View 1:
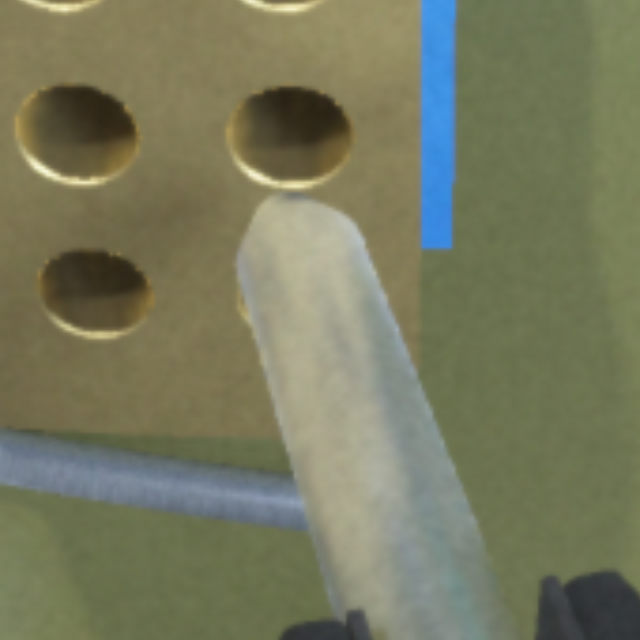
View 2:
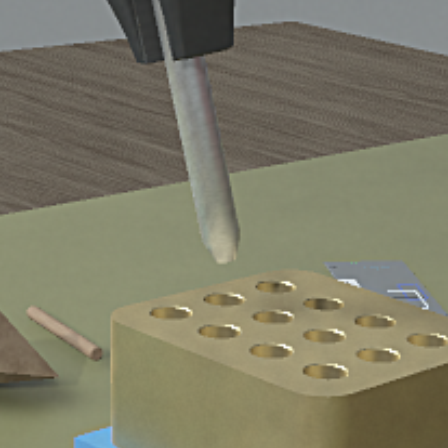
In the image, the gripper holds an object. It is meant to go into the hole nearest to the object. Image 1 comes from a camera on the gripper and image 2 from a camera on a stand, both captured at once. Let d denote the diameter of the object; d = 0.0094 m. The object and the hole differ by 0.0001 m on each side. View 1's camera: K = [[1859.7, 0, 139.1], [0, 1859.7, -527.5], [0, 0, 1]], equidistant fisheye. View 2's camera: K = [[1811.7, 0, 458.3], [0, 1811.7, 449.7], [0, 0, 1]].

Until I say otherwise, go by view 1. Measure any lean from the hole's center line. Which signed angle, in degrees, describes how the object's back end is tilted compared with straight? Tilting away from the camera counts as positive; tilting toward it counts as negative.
-6.2°
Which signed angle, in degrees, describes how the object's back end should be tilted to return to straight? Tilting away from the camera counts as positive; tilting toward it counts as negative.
+6.2°
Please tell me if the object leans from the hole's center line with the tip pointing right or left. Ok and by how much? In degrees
13.2° left
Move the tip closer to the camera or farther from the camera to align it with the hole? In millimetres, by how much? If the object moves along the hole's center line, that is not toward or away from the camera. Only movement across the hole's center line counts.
0.6 mm closer
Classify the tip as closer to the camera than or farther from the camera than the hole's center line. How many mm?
0.6 mm farther
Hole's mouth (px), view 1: (290, 137)
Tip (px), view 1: (286, 217)
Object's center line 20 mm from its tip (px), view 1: (339, 374)
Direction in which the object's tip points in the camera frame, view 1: [-0.11, -0.17, 0.98]
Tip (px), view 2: (226, 260)
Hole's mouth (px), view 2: (224, 299)
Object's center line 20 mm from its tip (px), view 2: (209, 180)
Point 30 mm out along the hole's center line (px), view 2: (226, 179)
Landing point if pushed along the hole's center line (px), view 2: (225, 298)
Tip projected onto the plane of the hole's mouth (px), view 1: (293, 143)
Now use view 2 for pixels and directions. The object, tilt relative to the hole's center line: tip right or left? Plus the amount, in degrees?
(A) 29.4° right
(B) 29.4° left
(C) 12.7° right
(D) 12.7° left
C
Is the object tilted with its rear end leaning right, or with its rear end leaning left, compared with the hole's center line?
Left
